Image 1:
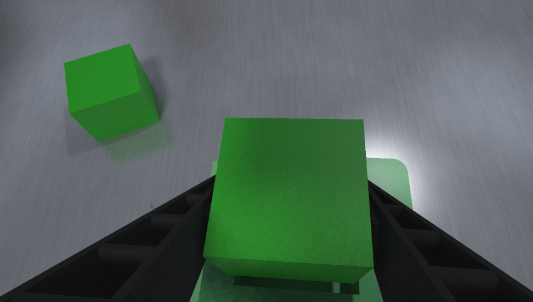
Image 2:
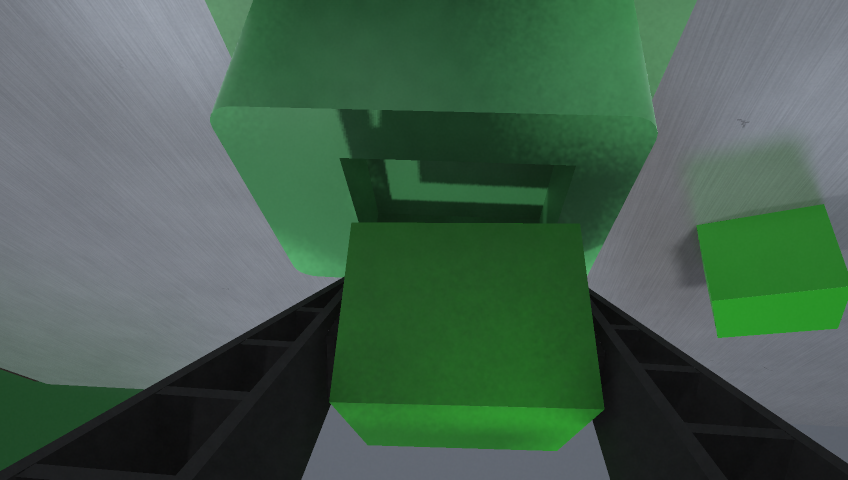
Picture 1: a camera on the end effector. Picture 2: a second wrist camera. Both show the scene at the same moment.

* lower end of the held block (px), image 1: (292, 217)
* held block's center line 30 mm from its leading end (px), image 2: (462, 400)
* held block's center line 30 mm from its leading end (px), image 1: (290, 189)
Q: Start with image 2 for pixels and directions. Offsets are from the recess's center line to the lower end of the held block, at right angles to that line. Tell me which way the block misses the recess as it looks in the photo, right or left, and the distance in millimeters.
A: Right, 2.4 millimeters
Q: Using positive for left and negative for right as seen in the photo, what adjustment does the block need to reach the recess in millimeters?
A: +2.4 mm
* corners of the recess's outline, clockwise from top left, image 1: (246, 172), (353, 177), (359, 294), (233, 284)
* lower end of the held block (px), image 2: (462, 273)
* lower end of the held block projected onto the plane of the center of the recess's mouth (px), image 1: (291, 226)
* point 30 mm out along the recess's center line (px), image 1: (300, 204)
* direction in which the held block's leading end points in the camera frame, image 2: [0.04, -0.87, 0.50]
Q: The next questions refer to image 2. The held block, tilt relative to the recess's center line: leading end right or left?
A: left
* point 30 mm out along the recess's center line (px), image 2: (448, 336)
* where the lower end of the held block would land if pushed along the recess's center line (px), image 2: (464, 224)
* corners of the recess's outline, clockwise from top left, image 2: (339, 157), (576, 165), (541, 272), (371, 263)
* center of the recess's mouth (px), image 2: (455, 223)
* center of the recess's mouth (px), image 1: (297, 227)
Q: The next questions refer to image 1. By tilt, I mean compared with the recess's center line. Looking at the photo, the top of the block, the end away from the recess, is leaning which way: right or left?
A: left
